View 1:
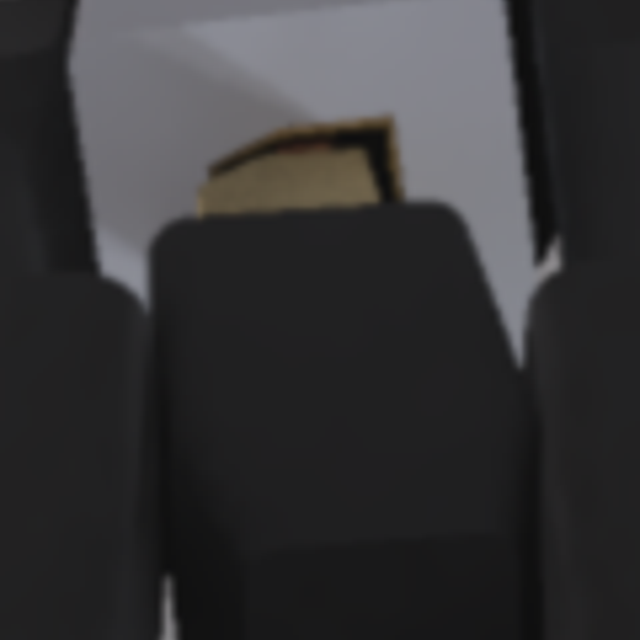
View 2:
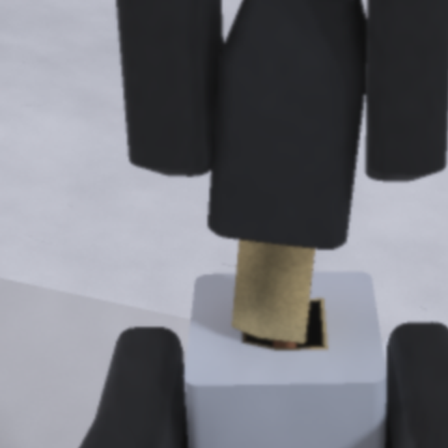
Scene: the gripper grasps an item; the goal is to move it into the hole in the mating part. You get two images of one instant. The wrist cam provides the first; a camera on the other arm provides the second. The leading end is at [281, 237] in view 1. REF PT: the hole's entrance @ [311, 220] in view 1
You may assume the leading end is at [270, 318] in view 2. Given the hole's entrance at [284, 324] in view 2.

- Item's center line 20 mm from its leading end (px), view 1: [333, 457]
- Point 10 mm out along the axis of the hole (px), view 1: [312, 328]
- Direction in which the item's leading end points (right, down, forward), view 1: [-0.09, -0.24, 0.97]
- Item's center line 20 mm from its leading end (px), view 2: [288, 136]
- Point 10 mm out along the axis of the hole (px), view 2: [282, 237]
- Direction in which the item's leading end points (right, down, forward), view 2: [-0.08, 0.91, 0.40]
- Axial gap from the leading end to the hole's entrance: 0.001 m
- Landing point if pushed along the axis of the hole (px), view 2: [270, 325]
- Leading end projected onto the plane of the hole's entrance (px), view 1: [281, 229]
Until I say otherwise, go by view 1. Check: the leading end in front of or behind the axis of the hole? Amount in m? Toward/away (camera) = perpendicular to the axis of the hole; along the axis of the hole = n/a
0.000 m
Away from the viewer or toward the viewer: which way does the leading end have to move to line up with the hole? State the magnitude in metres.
0.000 m
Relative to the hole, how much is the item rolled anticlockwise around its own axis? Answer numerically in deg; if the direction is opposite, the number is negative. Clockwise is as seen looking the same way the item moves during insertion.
-5.6
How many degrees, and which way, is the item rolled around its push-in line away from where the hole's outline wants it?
5.6° clockwise.
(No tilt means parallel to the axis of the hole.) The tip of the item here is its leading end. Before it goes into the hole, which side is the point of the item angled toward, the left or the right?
It's angled toward the left.
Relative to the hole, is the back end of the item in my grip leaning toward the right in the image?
Yes
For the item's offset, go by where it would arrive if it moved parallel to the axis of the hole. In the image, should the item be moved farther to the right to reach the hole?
Yes
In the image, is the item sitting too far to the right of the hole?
No
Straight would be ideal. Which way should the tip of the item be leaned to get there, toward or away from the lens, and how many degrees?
Toward the lens, 1.7°
